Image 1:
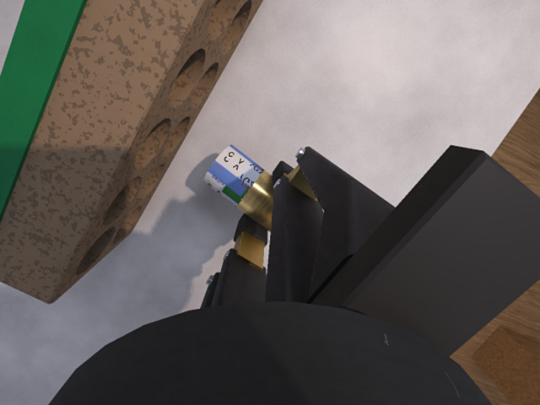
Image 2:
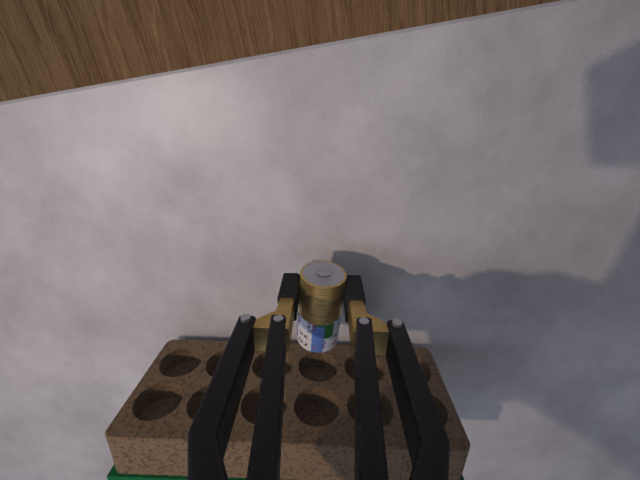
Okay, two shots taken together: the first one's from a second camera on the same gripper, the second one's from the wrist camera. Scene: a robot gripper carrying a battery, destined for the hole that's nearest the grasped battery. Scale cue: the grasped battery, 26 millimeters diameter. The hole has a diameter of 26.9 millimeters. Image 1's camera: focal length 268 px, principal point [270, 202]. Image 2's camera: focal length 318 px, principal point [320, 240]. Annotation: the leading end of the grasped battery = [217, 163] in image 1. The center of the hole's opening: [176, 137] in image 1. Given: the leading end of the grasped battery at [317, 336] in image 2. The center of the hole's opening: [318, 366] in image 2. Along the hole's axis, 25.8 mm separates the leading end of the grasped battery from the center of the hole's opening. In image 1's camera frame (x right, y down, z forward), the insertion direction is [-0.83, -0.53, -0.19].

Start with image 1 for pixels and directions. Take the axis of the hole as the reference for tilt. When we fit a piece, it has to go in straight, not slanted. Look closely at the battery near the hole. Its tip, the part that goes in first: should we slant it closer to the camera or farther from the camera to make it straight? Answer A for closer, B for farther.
A
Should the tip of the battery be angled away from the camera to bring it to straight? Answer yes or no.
no
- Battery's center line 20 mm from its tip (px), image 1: [246, 185]
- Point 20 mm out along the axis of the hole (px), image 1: [208, 158]
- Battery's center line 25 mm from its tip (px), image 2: [320, 306]
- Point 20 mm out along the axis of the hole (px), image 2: [319, 342]
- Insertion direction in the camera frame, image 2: [-0.03, 0.93, 0.37]
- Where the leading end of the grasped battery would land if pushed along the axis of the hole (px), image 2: [316, 368]
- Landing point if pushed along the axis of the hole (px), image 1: [176, 136]
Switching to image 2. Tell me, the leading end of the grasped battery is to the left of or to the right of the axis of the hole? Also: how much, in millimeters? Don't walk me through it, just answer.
1.2 mm left
